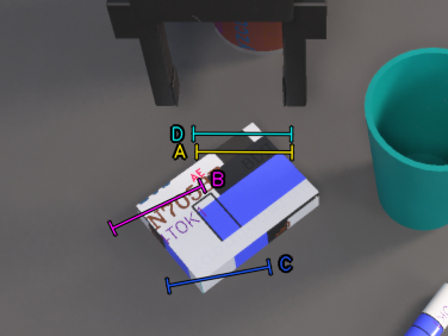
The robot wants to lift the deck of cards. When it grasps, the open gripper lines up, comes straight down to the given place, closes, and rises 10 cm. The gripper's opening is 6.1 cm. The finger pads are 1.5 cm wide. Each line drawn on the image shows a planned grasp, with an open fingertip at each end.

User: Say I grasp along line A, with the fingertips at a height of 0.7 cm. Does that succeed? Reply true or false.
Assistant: false
